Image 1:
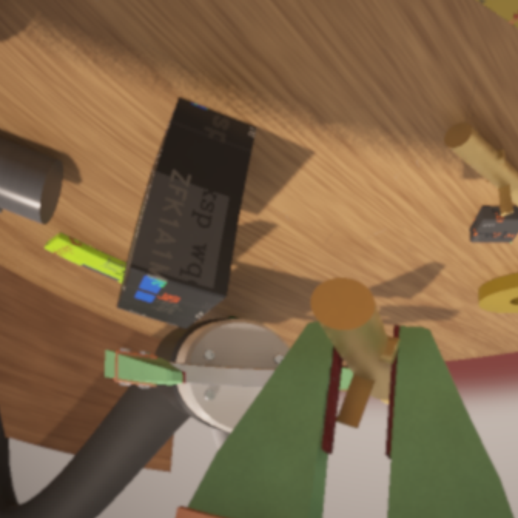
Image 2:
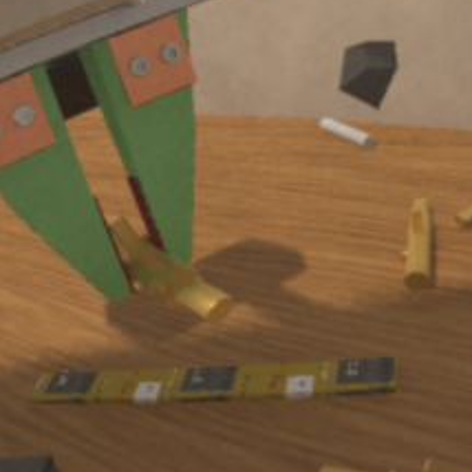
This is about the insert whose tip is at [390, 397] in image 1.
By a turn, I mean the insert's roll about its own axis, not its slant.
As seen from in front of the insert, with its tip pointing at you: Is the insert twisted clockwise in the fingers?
No
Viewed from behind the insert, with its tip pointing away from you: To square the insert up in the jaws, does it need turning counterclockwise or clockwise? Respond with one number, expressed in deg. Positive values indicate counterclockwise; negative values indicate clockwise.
+14
